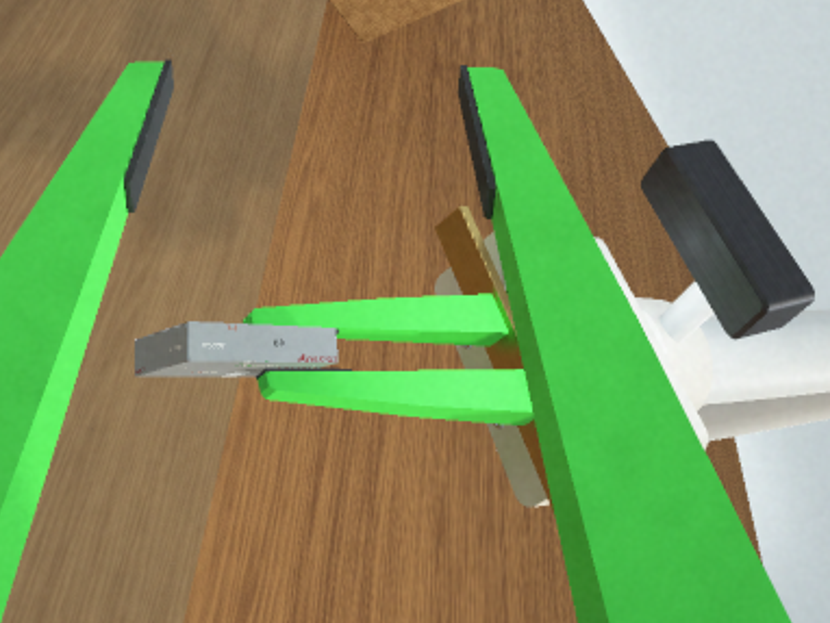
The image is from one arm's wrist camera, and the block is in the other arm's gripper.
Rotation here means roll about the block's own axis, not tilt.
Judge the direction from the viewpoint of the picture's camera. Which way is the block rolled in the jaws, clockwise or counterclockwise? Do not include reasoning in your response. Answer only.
clockwise
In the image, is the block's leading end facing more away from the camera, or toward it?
toward
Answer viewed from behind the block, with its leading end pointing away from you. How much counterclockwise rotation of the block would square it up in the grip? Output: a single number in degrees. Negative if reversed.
-18
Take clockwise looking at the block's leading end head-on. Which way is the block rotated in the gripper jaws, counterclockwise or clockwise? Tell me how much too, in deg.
18° clockwise
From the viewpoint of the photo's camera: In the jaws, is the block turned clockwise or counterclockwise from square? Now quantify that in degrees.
18° clockwise
